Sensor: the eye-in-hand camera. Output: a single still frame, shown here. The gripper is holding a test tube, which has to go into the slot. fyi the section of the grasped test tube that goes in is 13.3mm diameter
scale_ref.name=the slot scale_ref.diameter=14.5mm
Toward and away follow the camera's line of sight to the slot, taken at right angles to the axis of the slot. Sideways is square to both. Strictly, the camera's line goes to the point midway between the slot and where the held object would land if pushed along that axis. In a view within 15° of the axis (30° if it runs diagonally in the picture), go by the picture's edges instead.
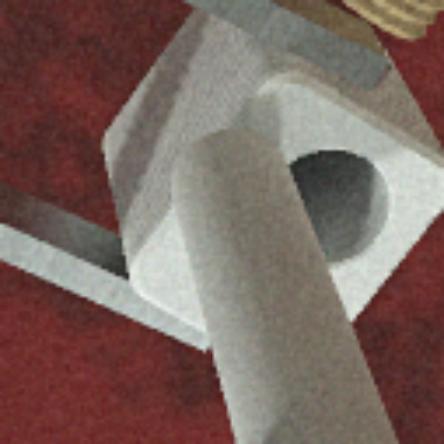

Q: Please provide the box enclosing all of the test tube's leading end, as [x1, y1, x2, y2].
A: [175, 131, 282, 227]
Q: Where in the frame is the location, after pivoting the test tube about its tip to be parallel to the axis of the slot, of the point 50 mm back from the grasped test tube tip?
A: (305, 412)
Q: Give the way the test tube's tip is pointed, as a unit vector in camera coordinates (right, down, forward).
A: [-0.01, -0.43, 0.90]
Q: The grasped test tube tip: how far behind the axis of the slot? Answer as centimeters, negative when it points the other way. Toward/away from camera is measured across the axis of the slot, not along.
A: -0.9
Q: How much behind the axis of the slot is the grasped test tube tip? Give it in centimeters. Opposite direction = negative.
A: -0.9
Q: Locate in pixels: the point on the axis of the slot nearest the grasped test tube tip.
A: (330, 218)
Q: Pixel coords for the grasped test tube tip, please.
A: (229, 179)
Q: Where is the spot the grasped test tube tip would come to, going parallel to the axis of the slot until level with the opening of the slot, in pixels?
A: (226, 171)
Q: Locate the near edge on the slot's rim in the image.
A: (307, 155)
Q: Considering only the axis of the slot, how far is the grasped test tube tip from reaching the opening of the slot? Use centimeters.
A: 0.2 cm
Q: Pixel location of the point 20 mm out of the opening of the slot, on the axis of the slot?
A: (361, 291)
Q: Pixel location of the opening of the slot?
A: (327, 209)
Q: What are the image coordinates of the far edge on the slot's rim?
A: (346, 261)
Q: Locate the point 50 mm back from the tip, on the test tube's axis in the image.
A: (305, 412)
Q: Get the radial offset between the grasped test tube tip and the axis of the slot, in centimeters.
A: 1.3 cm
